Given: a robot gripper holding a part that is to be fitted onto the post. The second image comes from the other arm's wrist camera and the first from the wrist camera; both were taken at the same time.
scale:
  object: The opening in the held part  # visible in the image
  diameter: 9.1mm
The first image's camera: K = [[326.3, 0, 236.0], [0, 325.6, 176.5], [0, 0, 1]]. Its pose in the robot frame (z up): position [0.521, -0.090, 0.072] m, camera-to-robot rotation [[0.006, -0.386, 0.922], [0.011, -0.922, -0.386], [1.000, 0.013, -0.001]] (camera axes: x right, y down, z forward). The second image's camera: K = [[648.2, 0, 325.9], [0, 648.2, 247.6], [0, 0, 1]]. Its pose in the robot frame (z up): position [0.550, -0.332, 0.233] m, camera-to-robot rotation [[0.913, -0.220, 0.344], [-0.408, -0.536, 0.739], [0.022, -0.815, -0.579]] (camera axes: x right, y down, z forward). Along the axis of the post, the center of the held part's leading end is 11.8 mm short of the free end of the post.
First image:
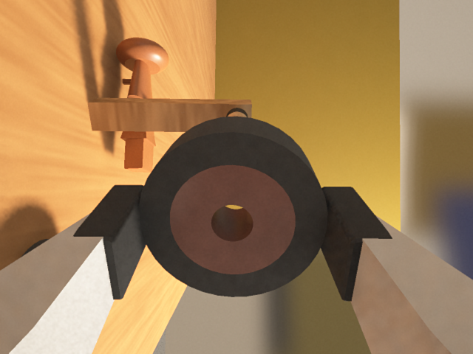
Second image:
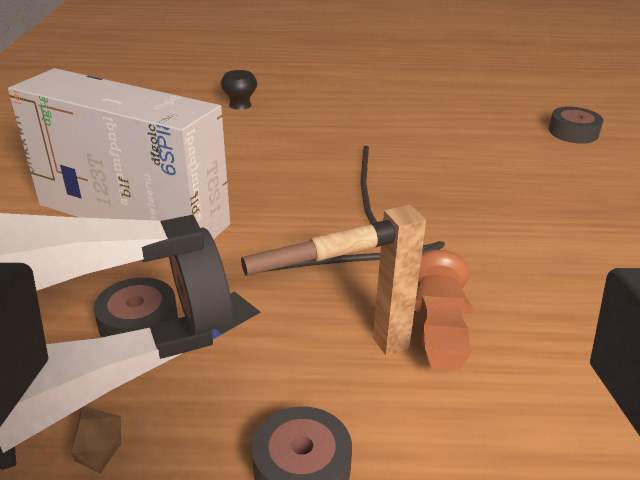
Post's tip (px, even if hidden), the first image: (236, 170)
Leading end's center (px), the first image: (235, 193)
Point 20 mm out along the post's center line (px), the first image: (235, 202)
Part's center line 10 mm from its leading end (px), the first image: (233, 212)
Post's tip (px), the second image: (244, 266)
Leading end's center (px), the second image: (217, 275)
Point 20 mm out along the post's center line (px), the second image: (196, 277)
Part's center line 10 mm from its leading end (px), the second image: (193, 282)
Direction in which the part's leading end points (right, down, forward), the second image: [0.91, -0.25, 0.32]
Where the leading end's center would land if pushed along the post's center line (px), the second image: (245, 268)
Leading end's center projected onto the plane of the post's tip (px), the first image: (235, 176)
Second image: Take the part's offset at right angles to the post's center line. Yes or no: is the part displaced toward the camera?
Yes
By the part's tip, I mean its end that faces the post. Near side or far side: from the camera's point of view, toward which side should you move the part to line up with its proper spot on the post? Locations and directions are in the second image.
Far side
